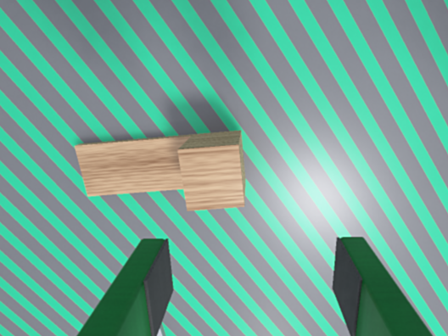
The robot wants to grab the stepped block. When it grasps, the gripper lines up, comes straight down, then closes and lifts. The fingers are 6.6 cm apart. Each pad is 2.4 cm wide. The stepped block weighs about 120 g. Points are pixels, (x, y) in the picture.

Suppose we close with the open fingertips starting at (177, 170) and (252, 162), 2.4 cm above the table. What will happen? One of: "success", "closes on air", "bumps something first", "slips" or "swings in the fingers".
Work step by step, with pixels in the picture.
Way in: clear.
The fingers overlap it by 4.4 cm from their tips.
Width at the pads: 4.4 cm
Once gripped, the pads press on it head-on.
Weight: about 120 g
Center of mass: (194, 166), 2.0 cm horizontally from the middle of where it's gripped
The pads can hold that.
Answer: success
